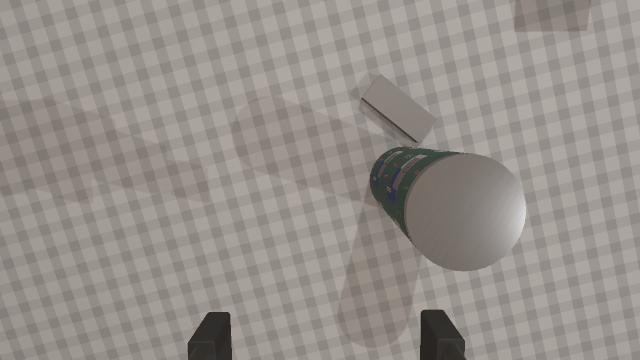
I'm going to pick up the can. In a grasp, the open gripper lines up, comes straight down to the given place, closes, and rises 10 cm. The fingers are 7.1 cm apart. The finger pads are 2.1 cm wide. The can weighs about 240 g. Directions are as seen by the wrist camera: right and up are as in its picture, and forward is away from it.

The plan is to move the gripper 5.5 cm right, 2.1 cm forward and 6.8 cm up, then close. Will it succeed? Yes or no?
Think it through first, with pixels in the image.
Open fingertips: [370, 163] and [536, 161]
Their height above the table: 13.6 cm
Way in: clear.
Between the pads: nothing. They close 0.2 cm short of it.
Answer: No
